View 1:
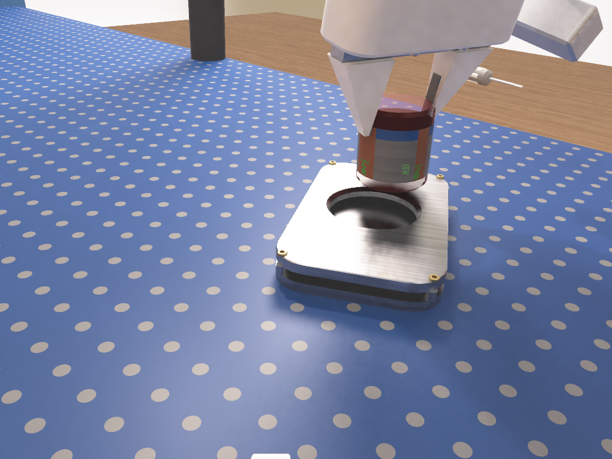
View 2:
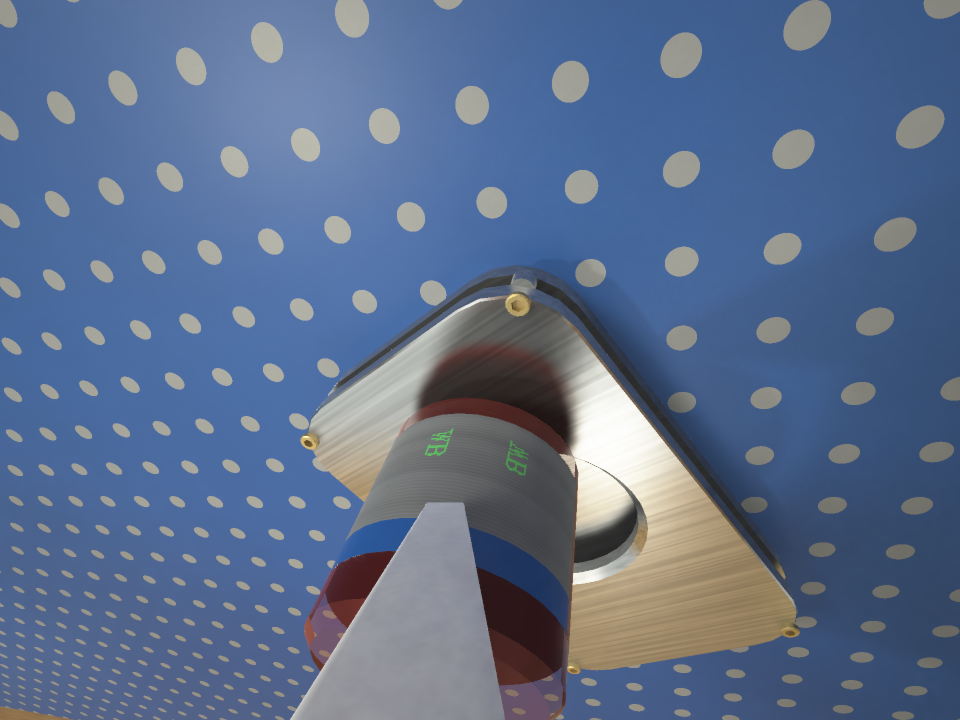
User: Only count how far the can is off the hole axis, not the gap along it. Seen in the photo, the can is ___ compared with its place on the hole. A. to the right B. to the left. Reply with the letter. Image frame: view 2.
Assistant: B

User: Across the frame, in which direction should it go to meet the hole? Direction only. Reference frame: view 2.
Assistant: right

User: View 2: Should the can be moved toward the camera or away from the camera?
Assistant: away from the camera

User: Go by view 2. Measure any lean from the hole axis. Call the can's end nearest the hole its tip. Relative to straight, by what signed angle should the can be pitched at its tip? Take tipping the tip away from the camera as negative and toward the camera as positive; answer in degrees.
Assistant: -2.2°

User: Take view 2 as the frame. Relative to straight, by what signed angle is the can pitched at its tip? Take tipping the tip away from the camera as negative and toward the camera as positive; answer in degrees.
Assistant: +2.2°
